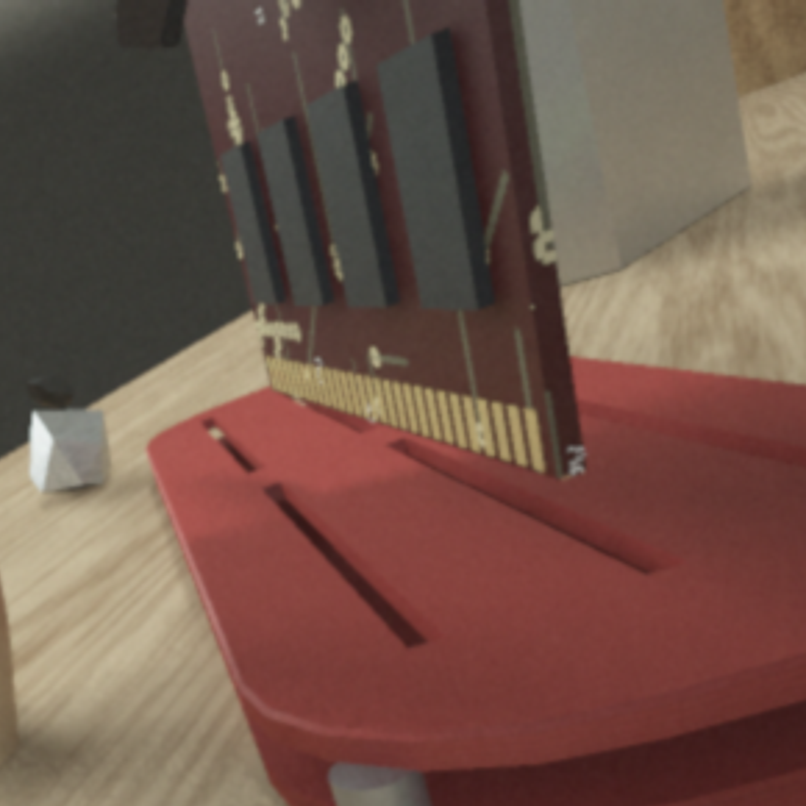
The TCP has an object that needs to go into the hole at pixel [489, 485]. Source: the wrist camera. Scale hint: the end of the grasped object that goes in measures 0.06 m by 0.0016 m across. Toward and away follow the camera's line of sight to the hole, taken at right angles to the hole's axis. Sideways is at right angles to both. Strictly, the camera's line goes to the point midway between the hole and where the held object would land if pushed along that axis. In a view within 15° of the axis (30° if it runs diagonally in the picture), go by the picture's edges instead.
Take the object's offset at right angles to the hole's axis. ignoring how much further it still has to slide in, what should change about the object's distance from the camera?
make it farther

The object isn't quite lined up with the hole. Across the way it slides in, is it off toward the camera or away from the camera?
toward

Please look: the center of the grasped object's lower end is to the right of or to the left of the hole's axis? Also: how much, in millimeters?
left, 7.0 mm

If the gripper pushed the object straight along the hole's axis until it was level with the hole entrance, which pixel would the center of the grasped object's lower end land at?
(408, 531)

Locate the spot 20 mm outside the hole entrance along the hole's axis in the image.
(434, 261)

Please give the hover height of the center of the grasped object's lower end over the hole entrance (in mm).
10.1 mm

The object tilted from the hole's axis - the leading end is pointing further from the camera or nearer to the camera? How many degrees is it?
further, 1.1 degrees

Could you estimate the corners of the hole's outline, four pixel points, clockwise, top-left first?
(384, 445), (405, 437), (686, 560), (644, 574)

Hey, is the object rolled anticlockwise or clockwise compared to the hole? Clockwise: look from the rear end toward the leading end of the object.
anticlockwise

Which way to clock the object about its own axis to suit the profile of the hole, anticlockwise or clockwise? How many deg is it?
clockwise, 5.4 degrees

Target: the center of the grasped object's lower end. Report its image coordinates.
(378, 418)

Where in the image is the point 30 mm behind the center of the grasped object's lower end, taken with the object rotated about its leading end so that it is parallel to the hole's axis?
(275, 40)
